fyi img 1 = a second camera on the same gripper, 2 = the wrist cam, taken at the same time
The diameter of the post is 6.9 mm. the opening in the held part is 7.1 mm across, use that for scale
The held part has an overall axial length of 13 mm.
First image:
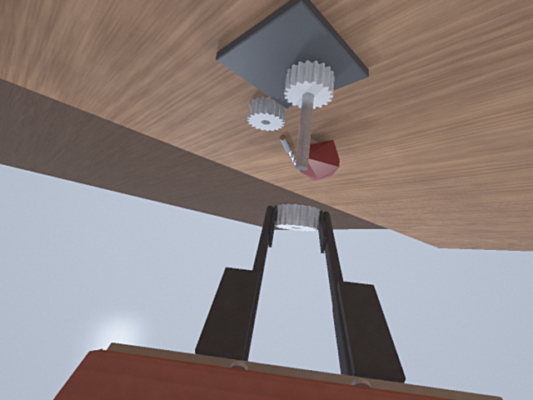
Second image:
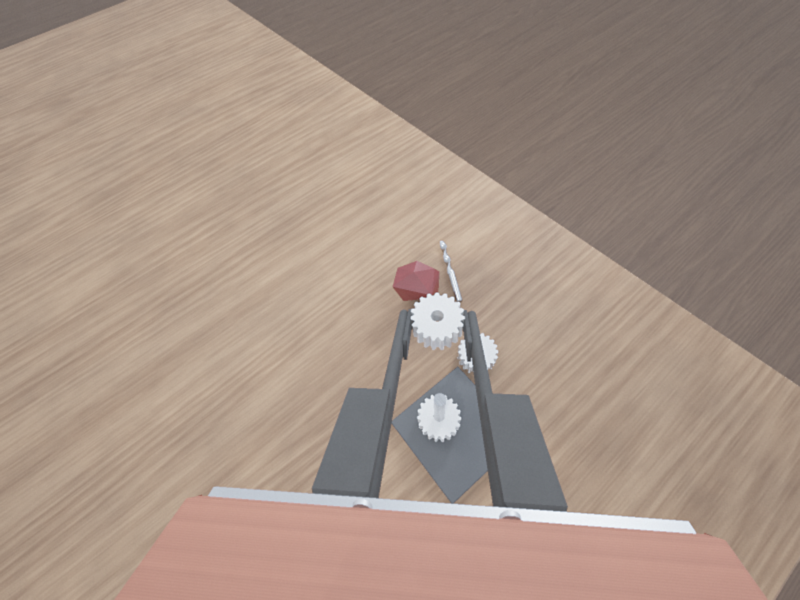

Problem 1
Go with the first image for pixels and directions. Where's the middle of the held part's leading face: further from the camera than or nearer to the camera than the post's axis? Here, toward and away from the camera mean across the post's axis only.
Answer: Further
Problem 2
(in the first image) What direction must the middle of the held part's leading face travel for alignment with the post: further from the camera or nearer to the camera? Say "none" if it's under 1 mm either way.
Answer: Nearer
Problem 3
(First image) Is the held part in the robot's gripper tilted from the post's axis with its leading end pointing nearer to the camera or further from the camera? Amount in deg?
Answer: 1° nearer
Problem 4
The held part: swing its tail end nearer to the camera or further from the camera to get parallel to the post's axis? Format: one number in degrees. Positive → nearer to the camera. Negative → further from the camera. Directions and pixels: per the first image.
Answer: +1
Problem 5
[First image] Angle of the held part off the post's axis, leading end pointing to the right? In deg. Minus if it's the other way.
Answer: 0
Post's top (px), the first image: (301, 168)
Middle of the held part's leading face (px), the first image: (298, 208)
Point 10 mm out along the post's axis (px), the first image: (299, 185)
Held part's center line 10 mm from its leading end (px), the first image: (296, 223)
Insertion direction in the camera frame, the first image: [0.11, -0.97, 0.22]
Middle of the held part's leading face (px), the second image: (437, 326)
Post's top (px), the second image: (439, 399)
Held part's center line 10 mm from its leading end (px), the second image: (437, 318)
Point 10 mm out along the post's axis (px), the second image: (440, 394)
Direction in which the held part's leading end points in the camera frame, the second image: [0.09, 0.50, 0.86]
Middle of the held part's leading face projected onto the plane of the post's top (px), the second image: (437, 337)
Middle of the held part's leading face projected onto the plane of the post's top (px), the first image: (300, 186)
